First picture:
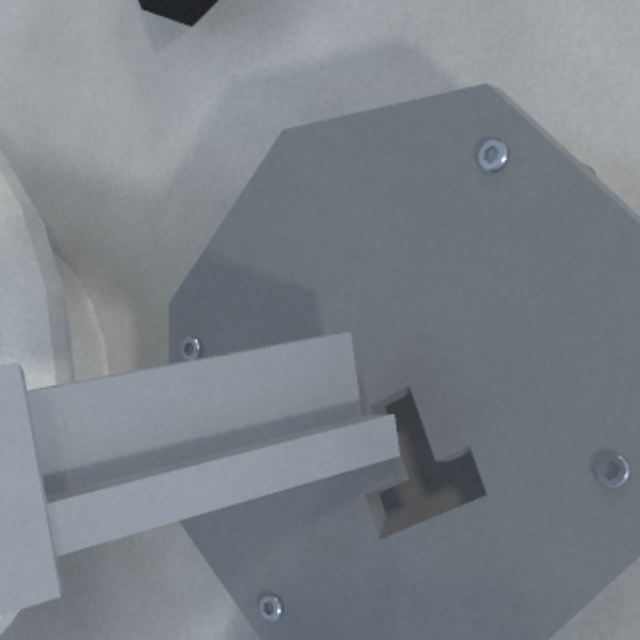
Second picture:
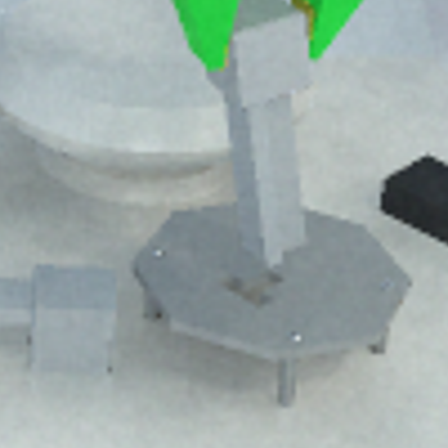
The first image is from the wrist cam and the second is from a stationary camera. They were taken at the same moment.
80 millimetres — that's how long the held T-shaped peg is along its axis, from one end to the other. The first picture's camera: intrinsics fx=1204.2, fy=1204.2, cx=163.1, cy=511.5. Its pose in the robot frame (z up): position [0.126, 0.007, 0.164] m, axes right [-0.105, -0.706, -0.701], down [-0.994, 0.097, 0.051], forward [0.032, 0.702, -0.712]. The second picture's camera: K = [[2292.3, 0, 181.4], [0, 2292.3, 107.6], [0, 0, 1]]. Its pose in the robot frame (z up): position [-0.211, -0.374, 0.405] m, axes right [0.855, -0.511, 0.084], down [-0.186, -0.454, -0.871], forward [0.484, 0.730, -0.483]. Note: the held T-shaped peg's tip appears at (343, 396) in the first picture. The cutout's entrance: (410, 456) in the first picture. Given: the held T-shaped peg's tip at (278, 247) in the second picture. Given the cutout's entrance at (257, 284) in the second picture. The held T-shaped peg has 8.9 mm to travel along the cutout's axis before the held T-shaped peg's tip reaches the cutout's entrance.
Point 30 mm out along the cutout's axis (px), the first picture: (269, 461)
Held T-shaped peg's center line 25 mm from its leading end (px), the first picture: (204, 428)
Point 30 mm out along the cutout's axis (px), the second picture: (267, 200)
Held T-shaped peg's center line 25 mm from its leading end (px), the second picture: (270, 176)
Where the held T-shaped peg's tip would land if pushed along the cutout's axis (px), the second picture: (275, 272)
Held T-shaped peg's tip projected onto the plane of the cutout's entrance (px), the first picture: (381, 397)

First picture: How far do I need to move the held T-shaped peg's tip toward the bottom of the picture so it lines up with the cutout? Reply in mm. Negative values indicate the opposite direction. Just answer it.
8.1

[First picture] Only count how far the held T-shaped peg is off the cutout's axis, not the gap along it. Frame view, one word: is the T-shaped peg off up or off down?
up

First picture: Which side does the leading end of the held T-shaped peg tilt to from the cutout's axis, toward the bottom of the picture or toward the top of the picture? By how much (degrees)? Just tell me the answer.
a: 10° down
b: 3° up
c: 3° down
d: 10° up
d

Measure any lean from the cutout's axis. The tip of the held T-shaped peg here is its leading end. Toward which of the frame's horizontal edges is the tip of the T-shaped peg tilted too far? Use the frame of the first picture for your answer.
Toward the top edge

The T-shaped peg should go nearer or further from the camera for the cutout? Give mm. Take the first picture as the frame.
Nearer, 4.7 mm.

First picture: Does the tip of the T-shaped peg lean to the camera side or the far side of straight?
It leans to the camera side, by 6°.

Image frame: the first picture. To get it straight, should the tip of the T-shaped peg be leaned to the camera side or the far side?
Lean it 6° to the far side.

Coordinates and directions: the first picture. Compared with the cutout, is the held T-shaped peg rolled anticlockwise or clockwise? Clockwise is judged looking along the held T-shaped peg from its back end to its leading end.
Clockwise

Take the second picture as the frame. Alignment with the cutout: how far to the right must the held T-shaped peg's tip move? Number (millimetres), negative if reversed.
-4.9

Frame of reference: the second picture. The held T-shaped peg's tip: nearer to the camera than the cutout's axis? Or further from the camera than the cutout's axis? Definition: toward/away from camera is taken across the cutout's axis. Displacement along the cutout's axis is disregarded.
Further

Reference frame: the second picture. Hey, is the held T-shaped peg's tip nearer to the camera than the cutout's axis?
No
